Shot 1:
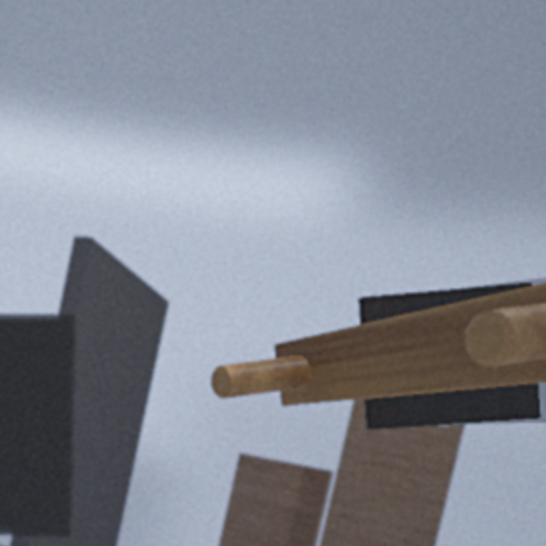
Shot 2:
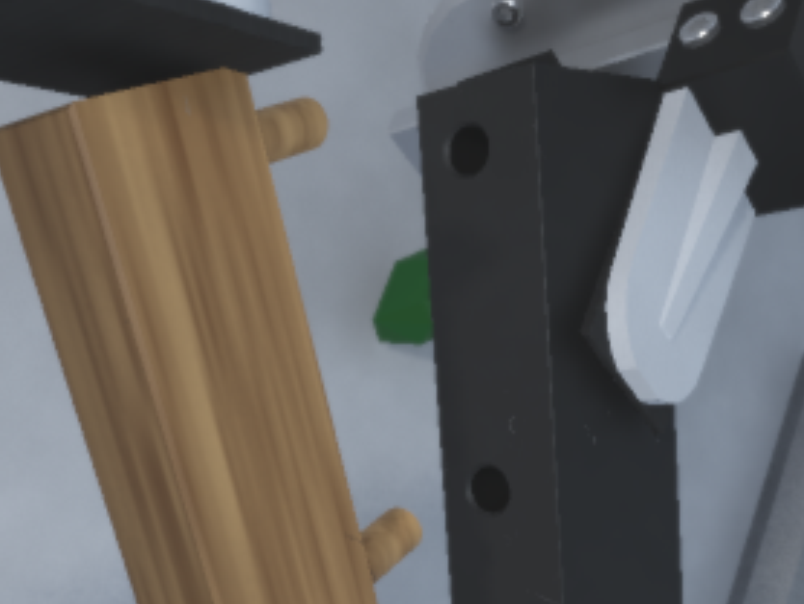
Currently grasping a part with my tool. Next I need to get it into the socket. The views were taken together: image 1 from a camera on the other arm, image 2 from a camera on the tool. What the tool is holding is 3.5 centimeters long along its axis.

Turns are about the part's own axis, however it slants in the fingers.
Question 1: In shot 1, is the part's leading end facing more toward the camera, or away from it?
Toward
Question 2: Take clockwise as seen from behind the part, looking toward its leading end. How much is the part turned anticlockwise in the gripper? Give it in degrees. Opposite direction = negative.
2
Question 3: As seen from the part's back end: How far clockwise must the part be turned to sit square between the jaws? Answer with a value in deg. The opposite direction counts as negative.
2
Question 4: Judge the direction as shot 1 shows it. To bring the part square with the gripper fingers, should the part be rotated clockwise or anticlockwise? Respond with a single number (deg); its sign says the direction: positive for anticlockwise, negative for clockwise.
2
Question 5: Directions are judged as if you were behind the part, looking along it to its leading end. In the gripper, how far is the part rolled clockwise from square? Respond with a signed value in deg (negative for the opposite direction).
-2
